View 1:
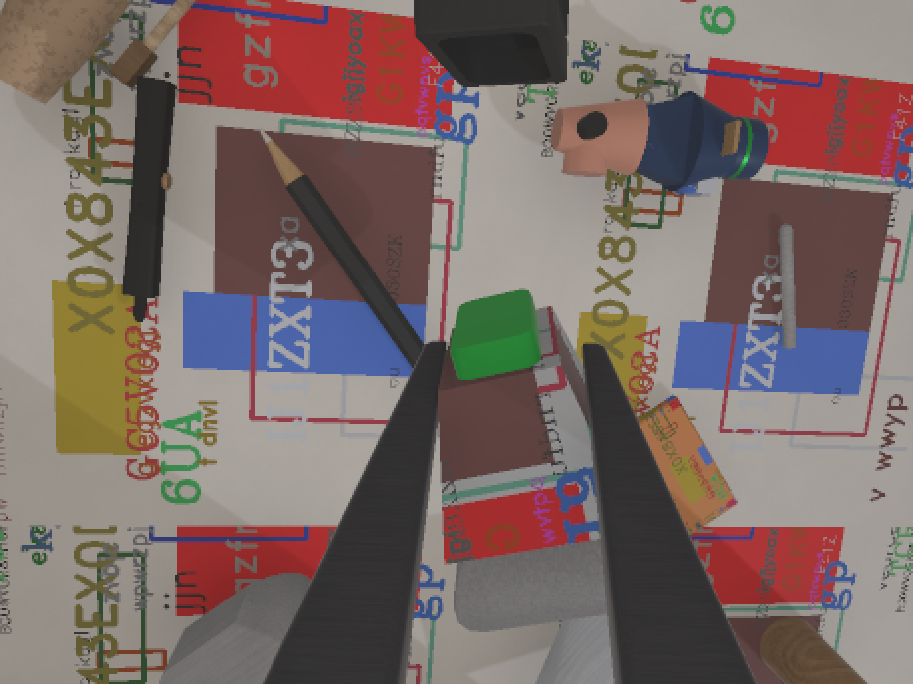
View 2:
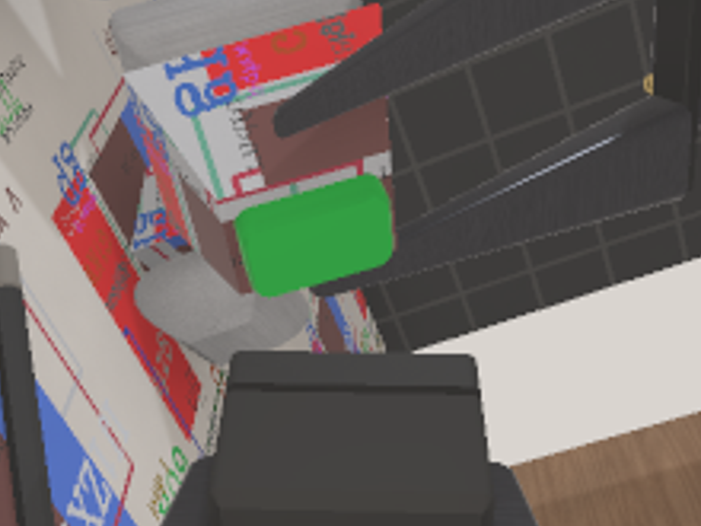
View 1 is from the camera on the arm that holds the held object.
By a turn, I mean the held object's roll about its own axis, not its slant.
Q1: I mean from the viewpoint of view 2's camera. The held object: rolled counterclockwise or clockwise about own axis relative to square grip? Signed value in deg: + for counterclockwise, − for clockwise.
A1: +0.4

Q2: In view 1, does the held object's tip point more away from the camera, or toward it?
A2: toward

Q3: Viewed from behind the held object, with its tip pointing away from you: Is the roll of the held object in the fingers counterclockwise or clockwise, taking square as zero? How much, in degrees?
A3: 0.4° clockwise
